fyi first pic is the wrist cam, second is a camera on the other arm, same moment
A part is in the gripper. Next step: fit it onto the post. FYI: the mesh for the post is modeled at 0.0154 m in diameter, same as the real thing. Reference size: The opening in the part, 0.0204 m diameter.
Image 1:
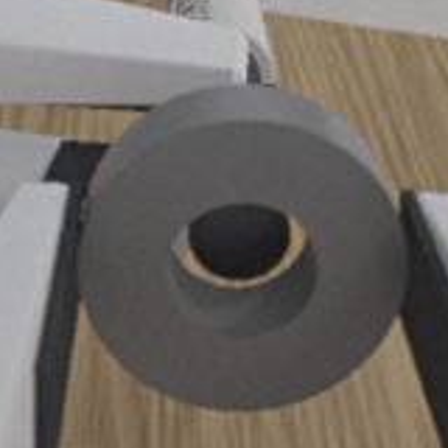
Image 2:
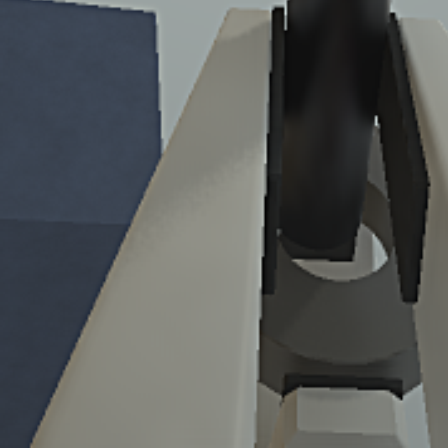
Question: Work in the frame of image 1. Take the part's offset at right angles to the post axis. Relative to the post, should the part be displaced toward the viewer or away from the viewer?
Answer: Away from the viewer
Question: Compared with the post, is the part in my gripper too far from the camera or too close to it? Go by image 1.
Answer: It's too close to the camera.
